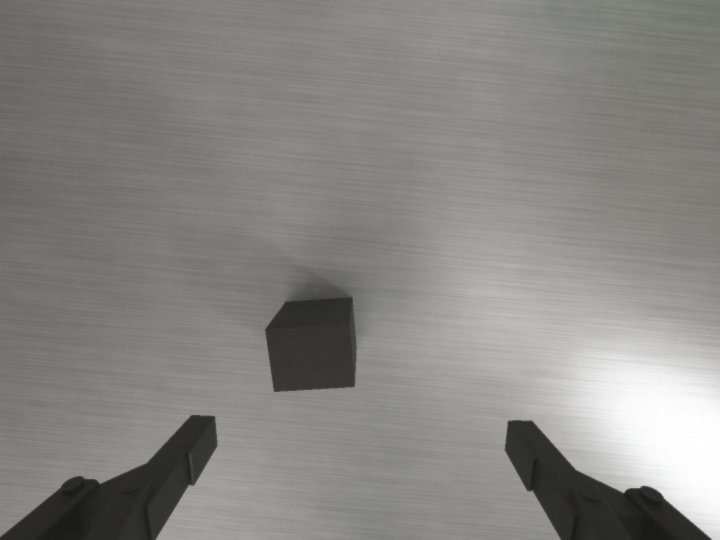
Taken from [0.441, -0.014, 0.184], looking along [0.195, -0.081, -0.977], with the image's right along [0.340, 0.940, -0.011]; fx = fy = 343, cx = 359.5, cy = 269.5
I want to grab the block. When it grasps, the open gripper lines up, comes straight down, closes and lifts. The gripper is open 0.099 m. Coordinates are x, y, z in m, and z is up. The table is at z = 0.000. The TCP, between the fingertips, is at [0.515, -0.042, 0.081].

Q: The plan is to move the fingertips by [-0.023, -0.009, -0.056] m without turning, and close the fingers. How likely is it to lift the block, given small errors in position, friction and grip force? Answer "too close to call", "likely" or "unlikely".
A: likely

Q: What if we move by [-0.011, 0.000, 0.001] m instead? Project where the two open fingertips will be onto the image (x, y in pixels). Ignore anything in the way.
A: [202, 406] and [498, 410]

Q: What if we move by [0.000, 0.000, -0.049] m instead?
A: [259, 363] and [464, 366]

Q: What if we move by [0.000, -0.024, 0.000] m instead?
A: [155, 450] and [439, 454]

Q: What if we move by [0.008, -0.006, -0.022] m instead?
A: [235, 413] and [475, 417]

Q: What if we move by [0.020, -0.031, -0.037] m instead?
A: [209, 431] and [420, 435]

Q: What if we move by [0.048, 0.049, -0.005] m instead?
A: [394, 488] and [660, 492]

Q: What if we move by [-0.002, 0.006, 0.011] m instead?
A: [216, 442] and [536, 447]

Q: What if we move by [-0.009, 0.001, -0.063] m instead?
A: [262, 335] and [454, 337]
